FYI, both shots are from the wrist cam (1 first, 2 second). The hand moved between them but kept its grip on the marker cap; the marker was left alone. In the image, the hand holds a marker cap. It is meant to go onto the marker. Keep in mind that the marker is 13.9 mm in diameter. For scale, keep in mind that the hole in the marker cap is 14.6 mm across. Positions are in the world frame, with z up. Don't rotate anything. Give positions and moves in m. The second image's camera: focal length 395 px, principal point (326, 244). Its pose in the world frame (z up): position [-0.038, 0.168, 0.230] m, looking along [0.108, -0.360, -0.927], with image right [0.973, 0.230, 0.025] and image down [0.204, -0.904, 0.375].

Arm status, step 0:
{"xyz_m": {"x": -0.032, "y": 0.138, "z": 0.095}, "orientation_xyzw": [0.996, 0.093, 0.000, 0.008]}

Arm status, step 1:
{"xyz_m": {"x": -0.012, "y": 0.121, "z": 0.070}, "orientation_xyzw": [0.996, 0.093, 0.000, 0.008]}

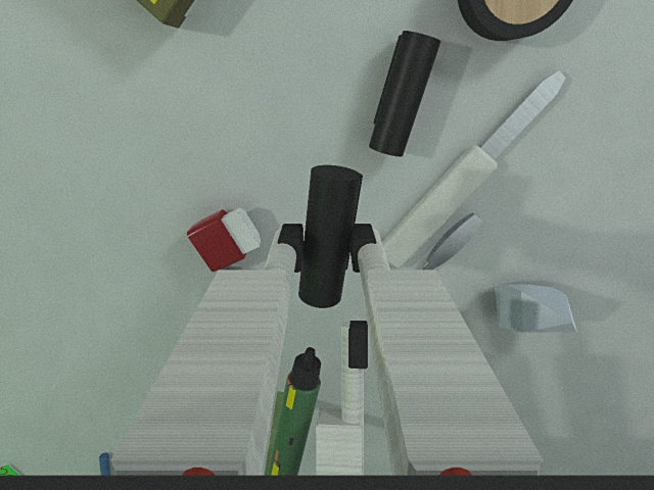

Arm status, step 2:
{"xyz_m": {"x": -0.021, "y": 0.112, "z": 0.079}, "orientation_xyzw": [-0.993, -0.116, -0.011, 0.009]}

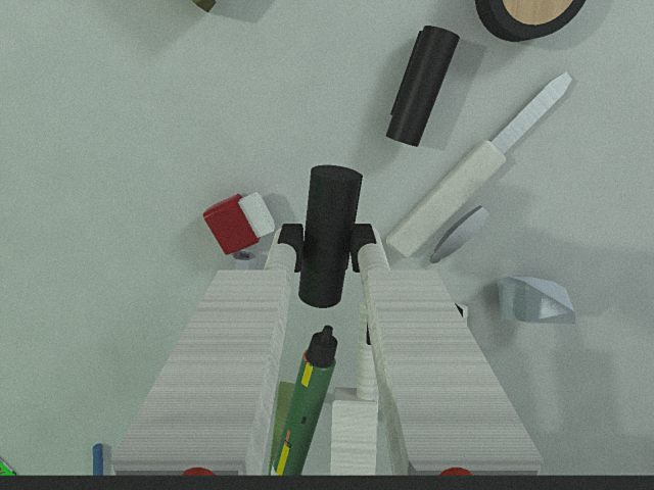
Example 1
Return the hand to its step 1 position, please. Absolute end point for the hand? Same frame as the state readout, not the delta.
{"x": -0.012, "y": 0.121, "z": 0.070}
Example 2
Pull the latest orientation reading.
[-0.993, -0.116, -0.011, 0.009]
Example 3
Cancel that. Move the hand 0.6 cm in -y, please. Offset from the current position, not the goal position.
{"x": 0.000, "y": -0.006, "z": 0.000}
